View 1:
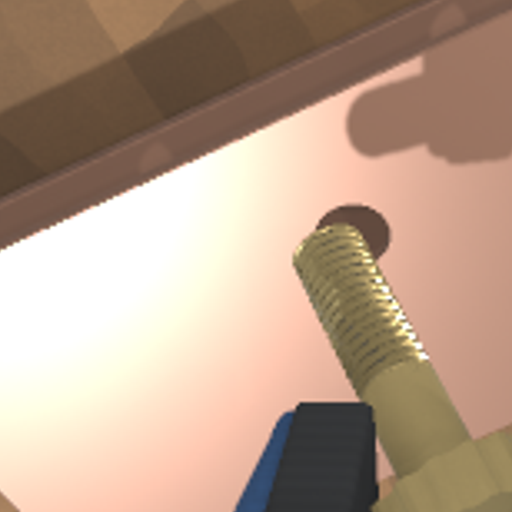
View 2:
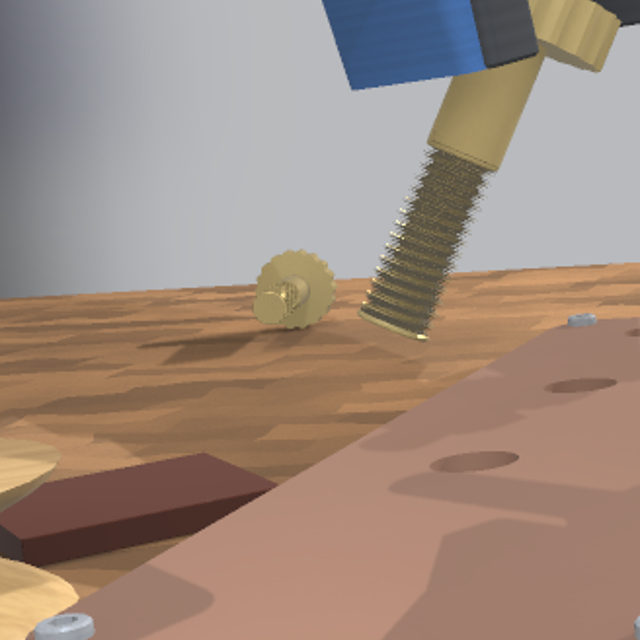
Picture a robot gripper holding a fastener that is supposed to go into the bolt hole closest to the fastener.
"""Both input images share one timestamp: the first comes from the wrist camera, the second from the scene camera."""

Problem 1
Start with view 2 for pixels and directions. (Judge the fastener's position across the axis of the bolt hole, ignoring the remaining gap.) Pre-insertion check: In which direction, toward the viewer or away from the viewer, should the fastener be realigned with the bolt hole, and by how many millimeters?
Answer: Toward the viewer, 4.9 mm

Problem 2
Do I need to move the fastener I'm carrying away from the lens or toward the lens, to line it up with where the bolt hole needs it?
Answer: I need to move it toward the lens.

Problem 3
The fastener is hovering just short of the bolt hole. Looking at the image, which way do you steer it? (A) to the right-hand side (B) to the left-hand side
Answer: A

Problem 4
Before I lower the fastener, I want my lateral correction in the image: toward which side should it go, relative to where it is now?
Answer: The right.
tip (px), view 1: (326, 248)
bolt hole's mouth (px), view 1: (352, 236)
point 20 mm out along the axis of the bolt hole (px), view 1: (351, 317)
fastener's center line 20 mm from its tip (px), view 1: (386, 364)
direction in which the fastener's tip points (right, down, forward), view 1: [-0.48, -0.66, 0.58]
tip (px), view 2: (391, 328)
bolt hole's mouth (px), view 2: (474, 461)
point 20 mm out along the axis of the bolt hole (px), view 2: (458, 304)
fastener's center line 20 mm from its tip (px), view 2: (452, 181)
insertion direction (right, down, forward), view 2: [0.08, 0.99, 0.14]
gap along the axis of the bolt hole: 17.1 mm
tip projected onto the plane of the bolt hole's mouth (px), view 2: (405, 460)
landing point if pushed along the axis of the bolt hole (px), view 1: (329, 183)

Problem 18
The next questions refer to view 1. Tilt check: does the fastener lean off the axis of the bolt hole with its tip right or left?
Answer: left

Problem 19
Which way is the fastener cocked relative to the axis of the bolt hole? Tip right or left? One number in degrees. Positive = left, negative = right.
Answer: +23
